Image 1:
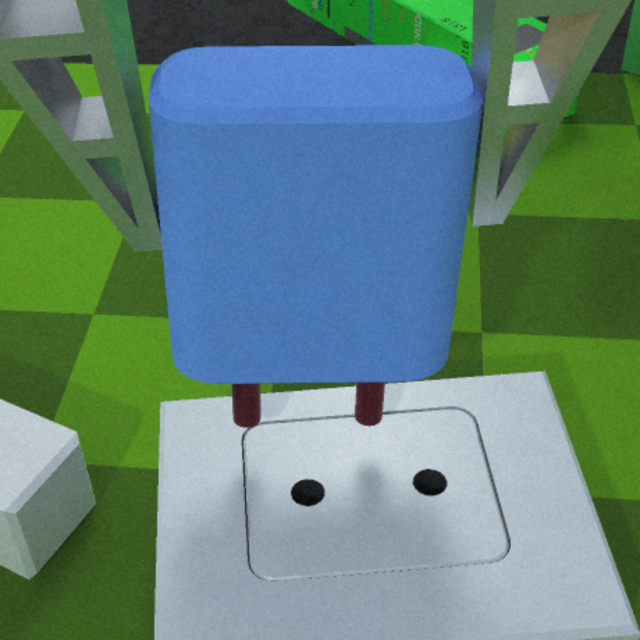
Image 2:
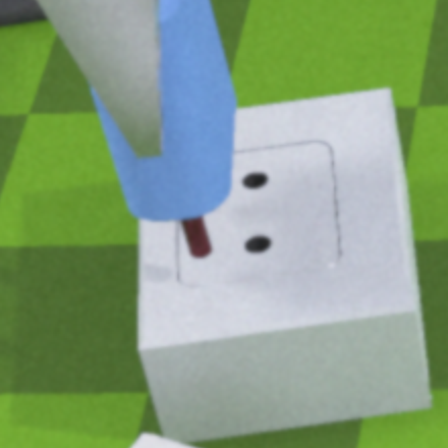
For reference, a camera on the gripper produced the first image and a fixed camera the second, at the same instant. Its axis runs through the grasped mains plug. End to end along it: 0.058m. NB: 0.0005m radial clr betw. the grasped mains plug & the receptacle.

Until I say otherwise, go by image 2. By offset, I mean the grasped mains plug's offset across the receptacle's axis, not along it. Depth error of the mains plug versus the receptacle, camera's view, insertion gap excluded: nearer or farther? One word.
nearer
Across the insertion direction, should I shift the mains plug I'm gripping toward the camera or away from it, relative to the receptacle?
I should shift it away from the camera.
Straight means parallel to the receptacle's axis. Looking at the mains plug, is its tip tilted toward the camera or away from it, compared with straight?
toward
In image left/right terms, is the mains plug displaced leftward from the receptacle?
Yes
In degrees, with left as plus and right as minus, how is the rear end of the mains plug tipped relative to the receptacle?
+2.0°
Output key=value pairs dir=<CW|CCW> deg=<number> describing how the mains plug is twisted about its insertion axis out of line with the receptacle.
dir=CW deg=2.7
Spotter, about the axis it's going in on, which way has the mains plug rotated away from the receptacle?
Clockwise
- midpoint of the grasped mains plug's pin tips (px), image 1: (307, 419)
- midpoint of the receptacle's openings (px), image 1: (369, 487)
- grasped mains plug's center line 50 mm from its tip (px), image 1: (313, 136)
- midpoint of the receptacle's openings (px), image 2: (256, 212)
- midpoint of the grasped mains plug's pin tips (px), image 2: (204, 221)
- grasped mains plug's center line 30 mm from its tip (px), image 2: (166, 93)
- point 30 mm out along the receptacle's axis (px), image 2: (228, 90)
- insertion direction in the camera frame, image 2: [0.07, 0.71, 0.70]
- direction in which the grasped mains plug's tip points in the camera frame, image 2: [0.11, 0.73, 0.67]
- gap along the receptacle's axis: 6.8 mm
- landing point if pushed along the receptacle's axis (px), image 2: (210, 247)
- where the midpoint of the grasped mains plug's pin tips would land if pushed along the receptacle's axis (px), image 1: (308, 447)
